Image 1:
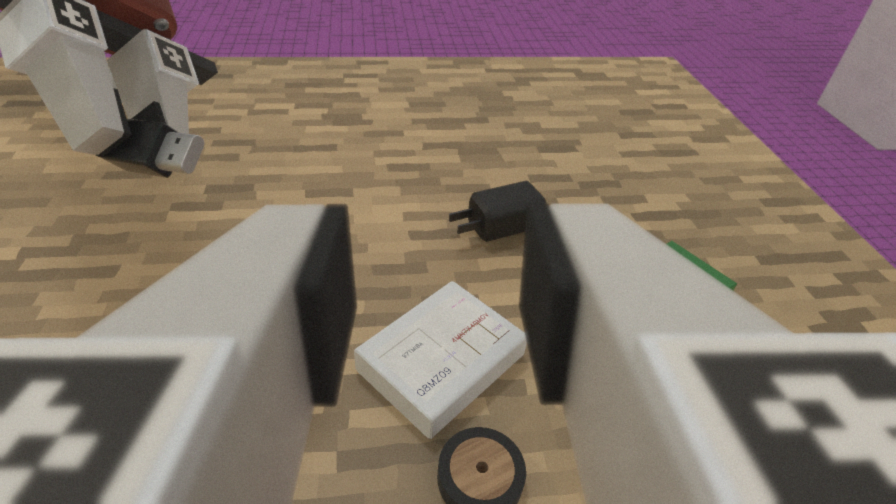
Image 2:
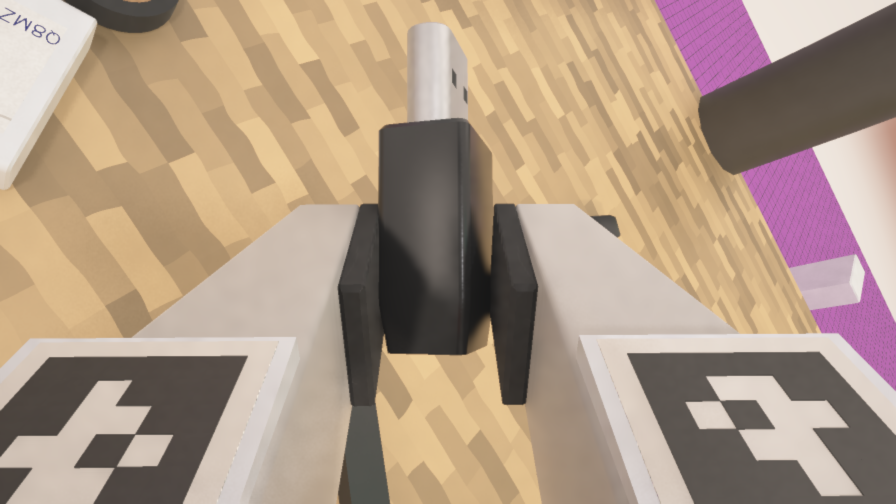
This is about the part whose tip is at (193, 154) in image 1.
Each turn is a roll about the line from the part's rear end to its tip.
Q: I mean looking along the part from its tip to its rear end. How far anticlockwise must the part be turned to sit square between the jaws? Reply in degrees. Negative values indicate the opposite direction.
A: 16
